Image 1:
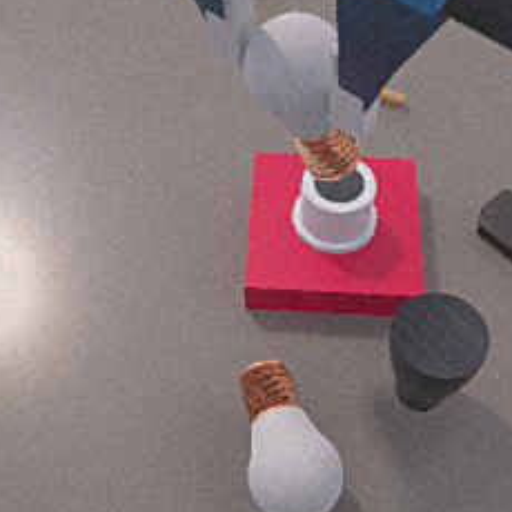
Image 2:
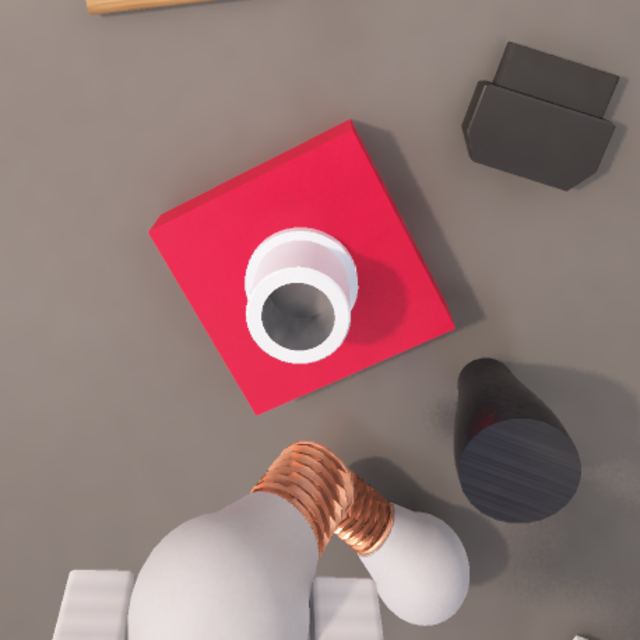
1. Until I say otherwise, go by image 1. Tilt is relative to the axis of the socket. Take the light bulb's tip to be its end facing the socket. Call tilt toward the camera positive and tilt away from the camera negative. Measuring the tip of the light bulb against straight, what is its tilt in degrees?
+9°
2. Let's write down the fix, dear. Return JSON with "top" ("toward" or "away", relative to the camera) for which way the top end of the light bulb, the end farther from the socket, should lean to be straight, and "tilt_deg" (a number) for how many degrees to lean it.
{"top": "toward", "tilt_deg": 9}
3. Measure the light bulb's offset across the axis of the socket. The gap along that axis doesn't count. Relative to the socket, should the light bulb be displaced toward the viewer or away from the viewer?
Away from the viewer
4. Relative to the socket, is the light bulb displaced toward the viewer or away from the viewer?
Toward the viewer
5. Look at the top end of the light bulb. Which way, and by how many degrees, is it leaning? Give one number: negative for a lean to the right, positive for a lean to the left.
+23°
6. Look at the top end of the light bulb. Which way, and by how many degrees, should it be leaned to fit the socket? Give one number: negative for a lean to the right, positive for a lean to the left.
-23°
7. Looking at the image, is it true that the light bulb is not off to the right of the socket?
Yes
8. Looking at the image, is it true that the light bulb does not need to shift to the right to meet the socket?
No
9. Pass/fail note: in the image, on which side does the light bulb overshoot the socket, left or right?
Left
